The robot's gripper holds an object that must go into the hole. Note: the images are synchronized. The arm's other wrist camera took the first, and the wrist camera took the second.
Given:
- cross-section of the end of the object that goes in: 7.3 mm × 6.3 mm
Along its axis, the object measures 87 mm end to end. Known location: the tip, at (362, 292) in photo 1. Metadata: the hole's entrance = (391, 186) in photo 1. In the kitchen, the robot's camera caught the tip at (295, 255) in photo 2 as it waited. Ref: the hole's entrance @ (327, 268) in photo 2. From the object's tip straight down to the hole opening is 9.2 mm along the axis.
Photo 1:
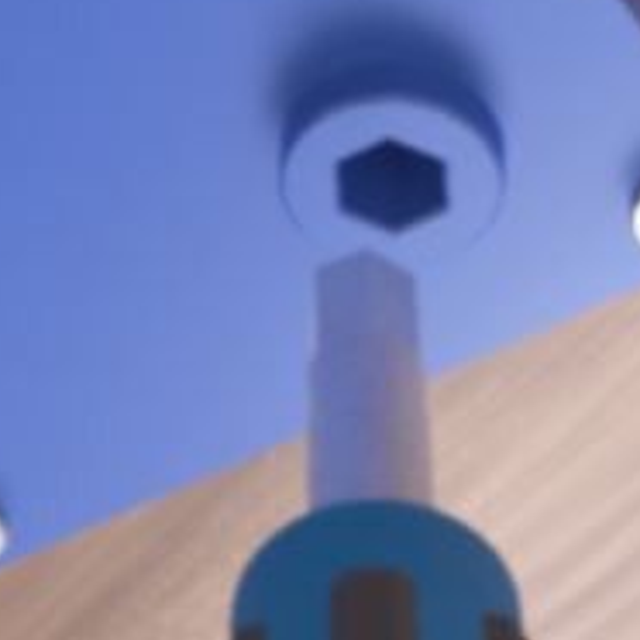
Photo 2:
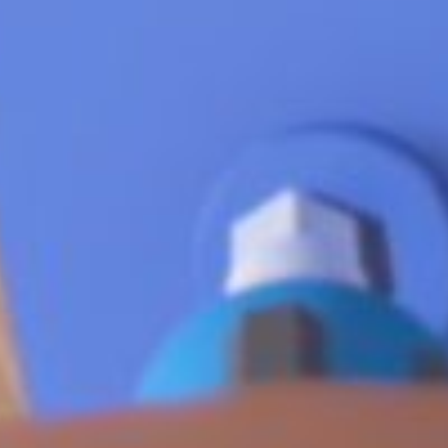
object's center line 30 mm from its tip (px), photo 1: (374, 580)
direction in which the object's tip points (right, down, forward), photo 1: [0.02, -0.38, 0.93]
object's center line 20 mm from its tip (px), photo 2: (300, 363)
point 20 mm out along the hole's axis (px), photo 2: (264, 319)
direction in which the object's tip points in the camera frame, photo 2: [-0.05, -0.44, 0.90]
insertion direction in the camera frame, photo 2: [0.13, -0.32, 0.94]
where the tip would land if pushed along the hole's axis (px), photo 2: (323, 234)
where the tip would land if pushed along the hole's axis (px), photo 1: (366, 196)

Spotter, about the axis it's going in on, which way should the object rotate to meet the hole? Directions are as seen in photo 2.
Counterclockwise

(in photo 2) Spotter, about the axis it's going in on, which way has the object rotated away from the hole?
Clockwise

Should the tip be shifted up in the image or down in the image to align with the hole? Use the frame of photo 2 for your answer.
down

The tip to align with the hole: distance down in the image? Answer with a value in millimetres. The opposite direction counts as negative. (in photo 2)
1.8

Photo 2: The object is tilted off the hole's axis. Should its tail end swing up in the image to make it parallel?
yes

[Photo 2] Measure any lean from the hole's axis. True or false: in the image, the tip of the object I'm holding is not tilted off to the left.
False

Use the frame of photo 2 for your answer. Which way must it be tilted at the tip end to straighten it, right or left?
right
